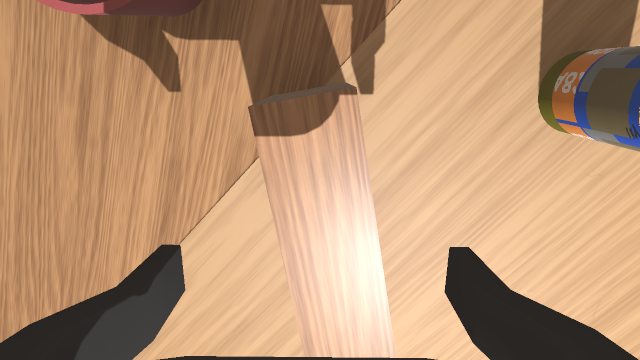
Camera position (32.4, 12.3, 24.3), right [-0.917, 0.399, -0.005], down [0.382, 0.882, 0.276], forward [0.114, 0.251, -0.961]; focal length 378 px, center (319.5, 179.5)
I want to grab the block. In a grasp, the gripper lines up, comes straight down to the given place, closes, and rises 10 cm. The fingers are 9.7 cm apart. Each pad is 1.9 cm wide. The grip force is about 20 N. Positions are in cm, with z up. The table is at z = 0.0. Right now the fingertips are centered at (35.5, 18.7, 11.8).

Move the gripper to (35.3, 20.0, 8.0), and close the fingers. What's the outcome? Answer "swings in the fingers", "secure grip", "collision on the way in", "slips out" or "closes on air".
closes on air

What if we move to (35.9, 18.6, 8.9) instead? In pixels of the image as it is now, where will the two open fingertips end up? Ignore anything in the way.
(197, 238) and (417, 240)

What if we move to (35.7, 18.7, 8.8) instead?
(201, 237) and (419, 238)

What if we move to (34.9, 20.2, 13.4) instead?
(203, 322) and (493, 325)

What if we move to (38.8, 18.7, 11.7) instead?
(107, 297) and (361, 299)
